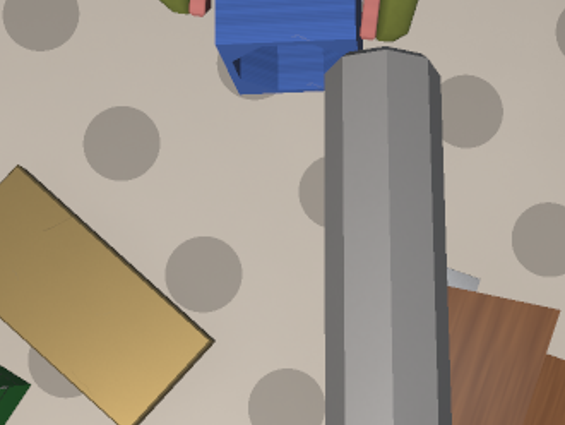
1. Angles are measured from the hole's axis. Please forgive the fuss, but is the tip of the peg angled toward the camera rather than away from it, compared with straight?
No
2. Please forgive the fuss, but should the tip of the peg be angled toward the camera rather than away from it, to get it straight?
Yes
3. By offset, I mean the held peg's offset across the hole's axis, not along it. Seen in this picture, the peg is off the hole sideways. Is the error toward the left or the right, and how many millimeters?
Toward the right, 13.8 mm
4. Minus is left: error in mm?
13.8 mm
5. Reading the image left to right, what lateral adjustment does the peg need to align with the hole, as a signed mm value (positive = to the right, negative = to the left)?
-13.8 mm
